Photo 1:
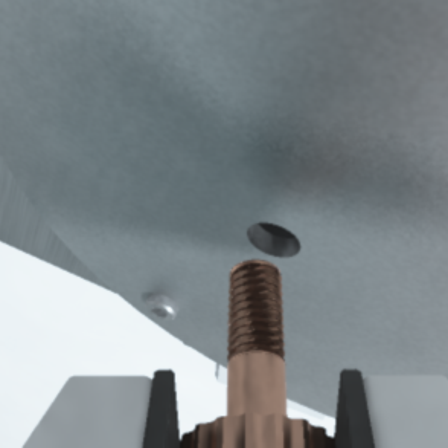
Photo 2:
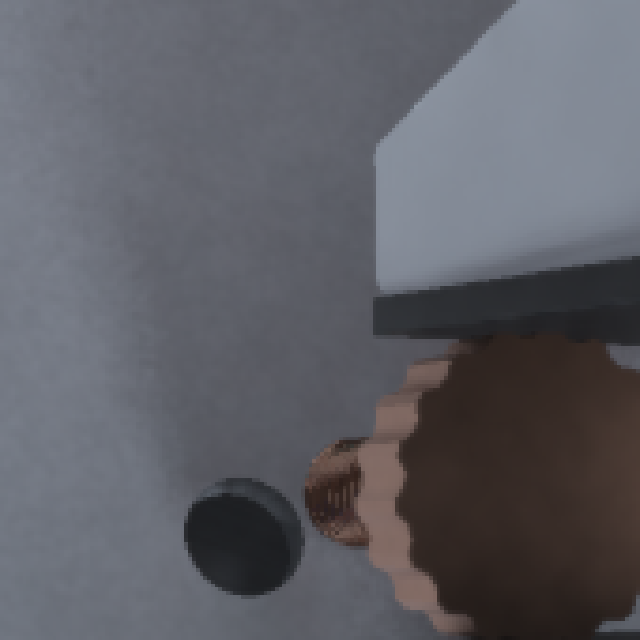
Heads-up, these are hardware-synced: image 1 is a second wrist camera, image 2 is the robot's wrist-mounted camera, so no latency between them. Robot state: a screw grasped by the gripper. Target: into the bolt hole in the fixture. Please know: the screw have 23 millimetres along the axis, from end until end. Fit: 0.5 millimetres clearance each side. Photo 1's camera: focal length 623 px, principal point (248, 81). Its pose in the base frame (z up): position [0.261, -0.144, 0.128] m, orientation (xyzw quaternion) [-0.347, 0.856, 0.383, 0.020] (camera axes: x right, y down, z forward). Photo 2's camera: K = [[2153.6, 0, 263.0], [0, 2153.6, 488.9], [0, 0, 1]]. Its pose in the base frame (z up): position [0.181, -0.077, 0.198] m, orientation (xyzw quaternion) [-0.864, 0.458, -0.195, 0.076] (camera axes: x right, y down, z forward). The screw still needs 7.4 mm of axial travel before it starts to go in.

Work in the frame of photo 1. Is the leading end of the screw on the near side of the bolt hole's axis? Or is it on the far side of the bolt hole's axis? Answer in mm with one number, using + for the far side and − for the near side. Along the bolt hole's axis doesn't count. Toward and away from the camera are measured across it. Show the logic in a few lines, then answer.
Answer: Photo 1: tip at (255, 273), bolt hole at (273, 240)
Photo 2: tip at (352, 492), bolt hole at (244, 536)
Let g be the gap along the axis, d the offset away from photo 1's camera, and s the offset to the right in photo 1
s ≈ -0.8 mm
In photo 1 it looks 4.1 mm out along the axis: 0.84 g + 0.54 d = 4.1
In photo 2 it looks 2.8 mm across the axis (right is positive): -0.81 d + 0.59 s = 2.8
Solving: g = 7.5 mm, d = -4.0 mm
=> -4.0
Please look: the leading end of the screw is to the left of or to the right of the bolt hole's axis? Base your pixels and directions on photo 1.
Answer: Left
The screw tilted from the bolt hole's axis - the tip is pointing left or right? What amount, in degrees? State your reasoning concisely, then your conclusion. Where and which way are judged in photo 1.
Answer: Tip at (255, 273)
10 mm back along its center line: (256, 360)
If it were straight, that would be at (226, 358)
The difference has a component of 28.6 px right
At about 9.96 px/mm, that's 28.6 / 9.96 = 2.9 mm
Its tail end leans asin(2.9 / 10) = 17° that way, so its tip points left
=> 17 degrees left
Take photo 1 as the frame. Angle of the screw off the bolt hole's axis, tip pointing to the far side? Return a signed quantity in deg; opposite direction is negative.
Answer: 6
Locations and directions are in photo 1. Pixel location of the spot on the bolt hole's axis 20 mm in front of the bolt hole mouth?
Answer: (220, 400)
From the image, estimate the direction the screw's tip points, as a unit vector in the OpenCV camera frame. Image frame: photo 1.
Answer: [0.00, -0.63, 0.78]
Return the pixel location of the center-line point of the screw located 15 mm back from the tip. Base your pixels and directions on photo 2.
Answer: (469, 490)
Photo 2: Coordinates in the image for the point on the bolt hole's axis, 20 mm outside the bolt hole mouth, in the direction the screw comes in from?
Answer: (351, 417)
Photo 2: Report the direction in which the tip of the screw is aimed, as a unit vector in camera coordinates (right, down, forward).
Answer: [-0.34, 0.01, 0.94]
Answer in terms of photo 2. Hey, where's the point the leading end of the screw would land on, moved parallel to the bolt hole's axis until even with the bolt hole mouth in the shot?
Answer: (312, 532)
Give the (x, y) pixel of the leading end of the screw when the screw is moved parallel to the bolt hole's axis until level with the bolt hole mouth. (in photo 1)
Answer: (273, 221)
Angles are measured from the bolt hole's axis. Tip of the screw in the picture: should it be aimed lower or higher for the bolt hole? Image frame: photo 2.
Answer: lower
